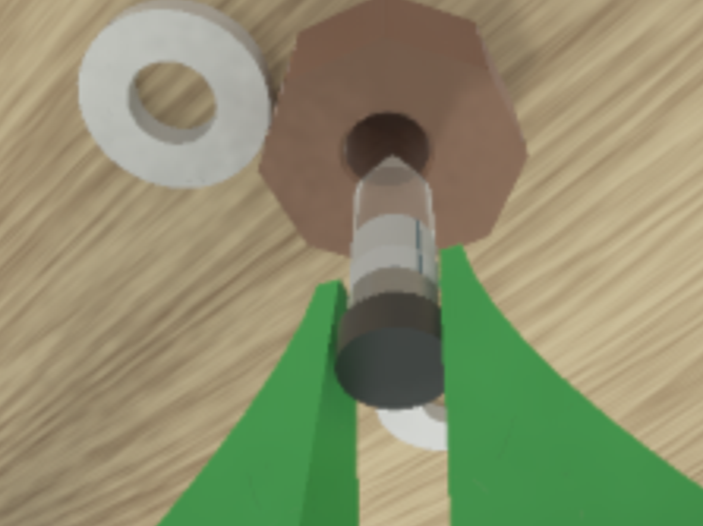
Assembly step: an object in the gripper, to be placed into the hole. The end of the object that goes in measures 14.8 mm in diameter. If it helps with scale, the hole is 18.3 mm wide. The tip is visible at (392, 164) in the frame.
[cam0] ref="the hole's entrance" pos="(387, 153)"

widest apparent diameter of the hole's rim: 86 px
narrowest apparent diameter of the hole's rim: 74 px
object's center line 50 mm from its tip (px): (394, 324)
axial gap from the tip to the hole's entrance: 3 mm
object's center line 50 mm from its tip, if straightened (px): (395, 326)
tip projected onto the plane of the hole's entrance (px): (392, 156)
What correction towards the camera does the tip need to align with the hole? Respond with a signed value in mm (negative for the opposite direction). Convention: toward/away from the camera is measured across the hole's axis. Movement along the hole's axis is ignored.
1
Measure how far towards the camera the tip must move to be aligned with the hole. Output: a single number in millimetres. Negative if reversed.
1
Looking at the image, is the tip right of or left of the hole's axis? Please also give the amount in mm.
right, 1 mm
